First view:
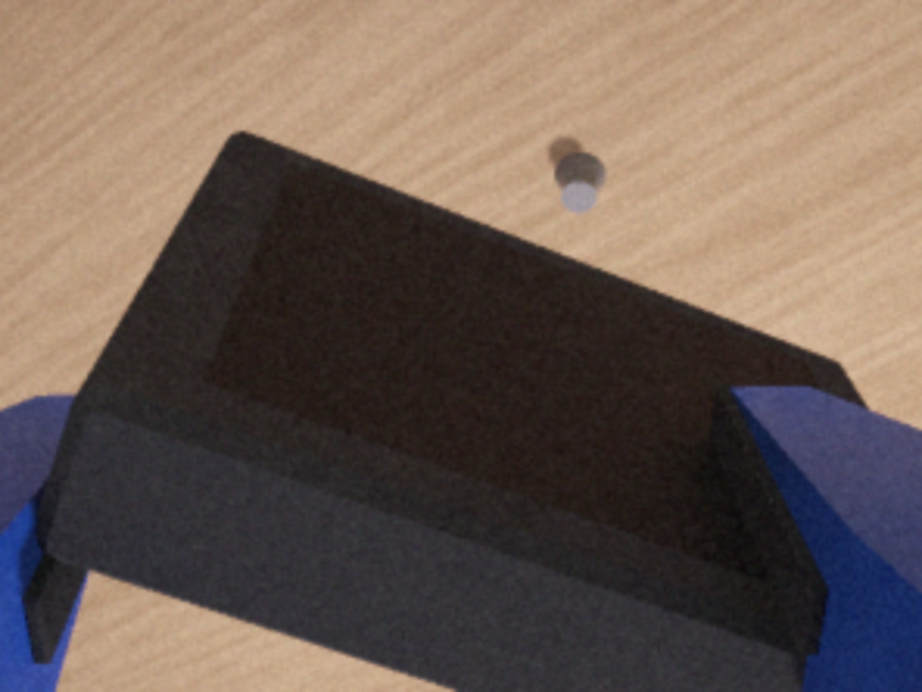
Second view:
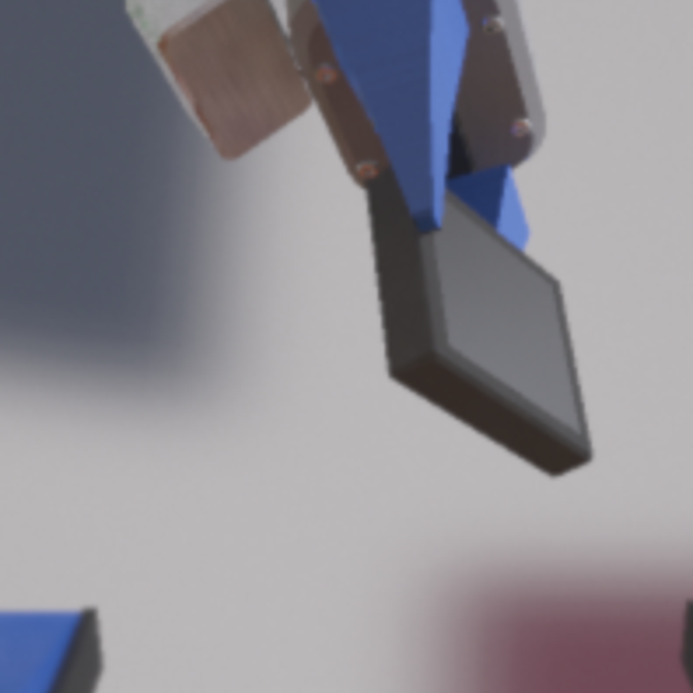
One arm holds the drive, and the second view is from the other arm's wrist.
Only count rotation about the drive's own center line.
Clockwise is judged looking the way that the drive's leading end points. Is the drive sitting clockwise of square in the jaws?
yes

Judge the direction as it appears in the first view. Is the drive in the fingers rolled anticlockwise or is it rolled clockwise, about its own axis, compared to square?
clockwise
